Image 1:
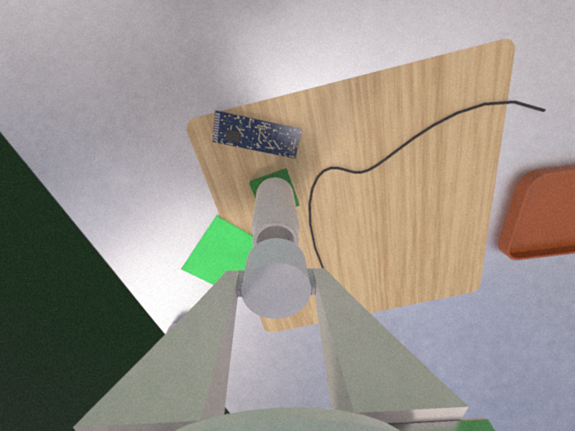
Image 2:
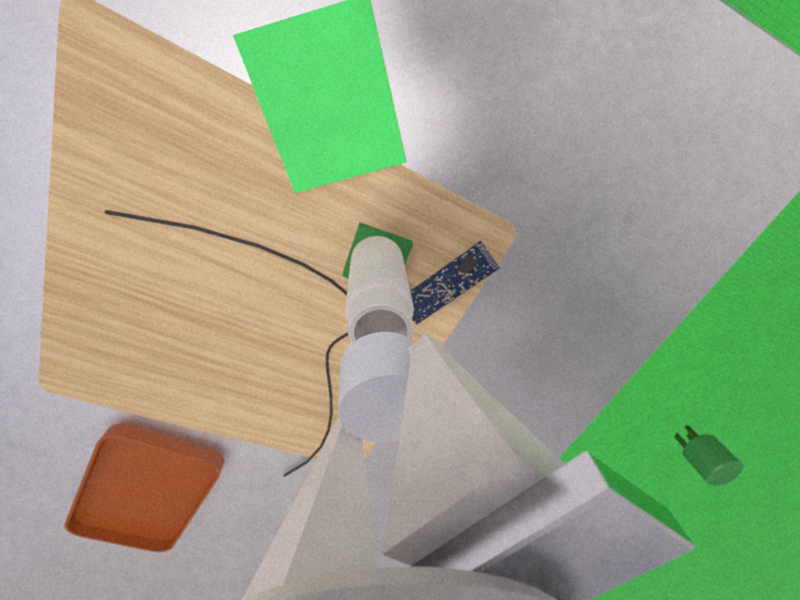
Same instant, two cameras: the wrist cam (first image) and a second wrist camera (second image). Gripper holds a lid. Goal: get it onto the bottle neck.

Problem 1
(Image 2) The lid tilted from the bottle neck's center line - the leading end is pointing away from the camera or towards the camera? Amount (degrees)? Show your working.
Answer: If it were straight, the lid would be seen about 40° from end-on
It's seen about 42° from end-on
Its tail end leans 42 - 40 = 2° away from the camera, so its leading end points towards the camera
Answer: 2 deg towards
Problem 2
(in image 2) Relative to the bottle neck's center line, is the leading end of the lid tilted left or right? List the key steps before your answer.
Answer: Leading end at (382, 364)
20 mm back along its center line: (386, 405)
If it were straight, that would be at (384, 404)
The difference has a component of 2.5 px right
At about 3.02 px/mm, that's 2.5 / 3.02 = 0.8 mm
Its tail end leans asin(0.8 / 20) = 2° that way, so its leading end points left
Answer: Left
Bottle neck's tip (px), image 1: (275, 242)
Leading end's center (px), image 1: (276, 264)
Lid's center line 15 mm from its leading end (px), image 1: (276, 281)
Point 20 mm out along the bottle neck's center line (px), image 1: (275, 262)
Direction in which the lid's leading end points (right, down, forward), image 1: [-0.05, -0.39, 0.92]
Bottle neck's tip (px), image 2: (380, 332)
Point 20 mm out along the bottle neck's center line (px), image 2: (382, 362)
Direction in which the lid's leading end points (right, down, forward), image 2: [-0.12, -0.52, 0.85]
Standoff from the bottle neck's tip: 21.4 mm
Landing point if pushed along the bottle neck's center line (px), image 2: (380, 332)
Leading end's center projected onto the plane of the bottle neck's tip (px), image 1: (275, 242)
